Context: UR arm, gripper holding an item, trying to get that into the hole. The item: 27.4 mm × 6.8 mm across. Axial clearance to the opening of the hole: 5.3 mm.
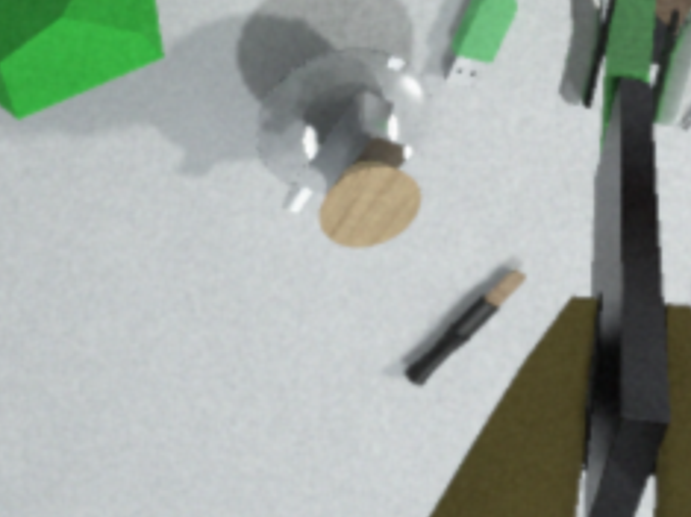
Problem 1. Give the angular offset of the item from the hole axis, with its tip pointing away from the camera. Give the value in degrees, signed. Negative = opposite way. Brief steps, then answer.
Tip at [622, 130]
50 mm back along its center line: [623, 315]
If it were straight, that would be at [602, 313]
The difference has a component of 0.0 px towards the camera
At about 4.2 px/mm, that's 0.0 / 4.2 = 0.0 mm
Its tail end leans asin(0.0 / 50) = 0° that way
=> 0
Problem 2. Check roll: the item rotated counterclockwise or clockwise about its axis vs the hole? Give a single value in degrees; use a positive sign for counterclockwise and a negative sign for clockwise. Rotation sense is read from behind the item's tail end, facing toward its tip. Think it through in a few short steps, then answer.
Across its tip, its midline runs from [607, 127] to [637, 132]
Matched to the hole, that would run from [606, 129] to [637, 130]
So it's rolled about 9° clockwise
=> -9
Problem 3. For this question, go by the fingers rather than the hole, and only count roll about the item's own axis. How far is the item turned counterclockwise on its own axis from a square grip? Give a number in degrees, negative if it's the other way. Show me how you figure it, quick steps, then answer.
Across its tip, its midline runs from [607, 127] to [637, 132]
Square in the fingers, that would run from [606, 129] to [637, 130]
So it's rolled about 9° clockwise
=> -9
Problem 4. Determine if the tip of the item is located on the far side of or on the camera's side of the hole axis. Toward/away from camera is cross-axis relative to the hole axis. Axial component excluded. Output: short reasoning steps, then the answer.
Tip at [622, 130], hole at [623, 128]
Gap along the axis ≈ 5.3 mm
Pushed straight in, it lands at [624, 115]
Its miss has a component of 12.7 px towards the camera
Scale that way ≈ 3.61 px/mm
Offset = 12.7 / 3.61 = 3.5 mm
=> Camera's side
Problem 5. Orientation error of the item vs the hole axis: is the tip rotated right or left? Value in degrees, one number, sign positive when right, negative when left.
-4
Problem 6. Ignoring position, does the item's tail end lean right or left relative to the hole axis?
Right
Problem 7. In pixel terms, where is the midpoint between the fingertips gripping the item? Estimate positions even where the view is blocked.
[629, 326]
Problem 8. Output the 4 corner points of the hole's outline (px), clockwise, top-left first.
[610, 76], [642, 78], [635, 177], [605, 175]
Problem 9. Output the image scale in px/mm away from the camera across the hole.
3.6
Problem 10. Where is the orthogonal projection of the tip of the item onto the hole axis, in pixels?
[621, 143]
